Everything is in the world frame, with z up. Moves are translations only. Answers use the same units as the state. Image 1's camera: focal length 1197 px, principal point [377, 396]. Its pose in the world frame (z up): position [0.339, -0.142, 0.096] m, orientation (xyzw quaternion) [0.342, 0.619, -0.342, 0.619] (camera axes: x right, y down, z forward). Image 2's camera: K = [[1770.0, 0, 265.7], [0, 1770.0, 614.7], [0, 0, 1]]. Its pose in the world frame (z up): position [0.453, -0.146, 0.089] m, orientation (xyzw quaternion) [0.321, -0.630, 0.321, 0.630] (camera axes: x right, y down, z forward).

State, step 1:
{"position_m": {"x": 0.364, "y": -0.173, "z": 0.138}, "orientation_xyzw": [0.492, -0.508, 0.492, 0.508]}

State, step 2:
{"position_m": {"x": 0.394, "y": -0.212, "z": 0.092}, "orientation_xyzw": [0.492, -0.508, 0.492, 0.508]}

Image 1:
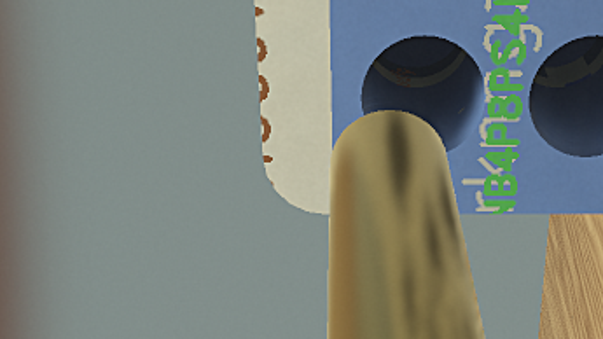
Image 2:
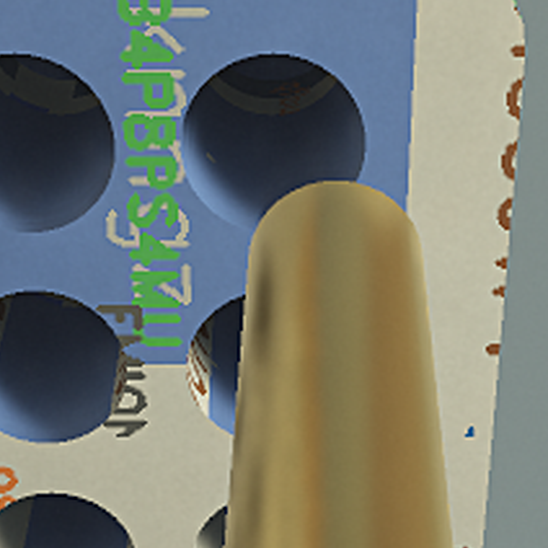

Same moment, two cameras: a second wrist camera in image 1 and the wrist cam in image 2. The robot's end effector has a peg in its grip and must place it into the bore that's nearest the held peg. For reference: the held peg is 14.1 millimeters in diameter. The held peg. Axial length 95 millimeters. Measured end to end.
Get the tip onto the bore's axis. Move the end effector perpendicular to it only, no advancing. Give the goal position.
{"x": 0.394, "y": -0.212, "z": 0.087}
